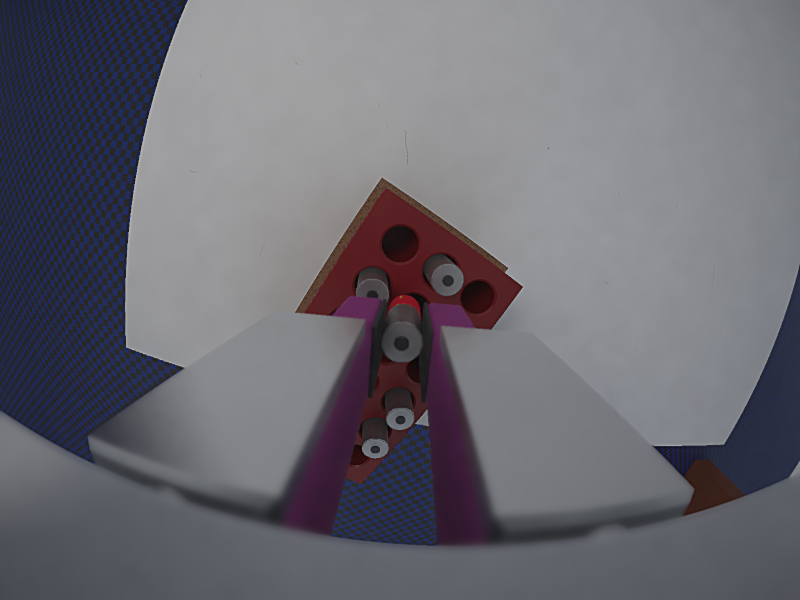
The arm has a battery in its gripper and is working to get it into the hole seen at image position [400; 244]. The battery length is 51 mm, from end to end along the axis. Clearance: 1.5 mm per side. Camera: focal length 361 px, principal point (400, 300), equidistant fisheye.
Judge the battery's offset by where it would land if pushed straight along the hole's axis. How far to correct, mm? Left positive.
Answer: 1.5 mm
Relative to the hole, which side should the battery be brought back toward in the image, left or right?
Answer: Left
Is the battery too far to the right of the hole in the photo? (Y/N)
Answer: Y
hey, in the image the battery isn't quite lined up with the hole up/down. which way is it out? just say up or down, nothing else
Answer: down
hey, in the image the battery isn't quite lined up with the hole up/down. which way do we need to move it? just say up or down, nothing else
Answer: up
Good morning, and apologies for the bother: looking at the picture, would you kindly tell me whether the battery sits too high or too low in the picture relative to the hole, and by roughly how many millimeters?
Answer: Too low, by 29.8 mm
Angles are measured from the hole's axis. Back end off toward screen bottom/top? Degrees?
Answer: Toward screen top, 6°
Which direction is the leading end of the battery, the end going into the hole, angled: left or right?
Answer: right
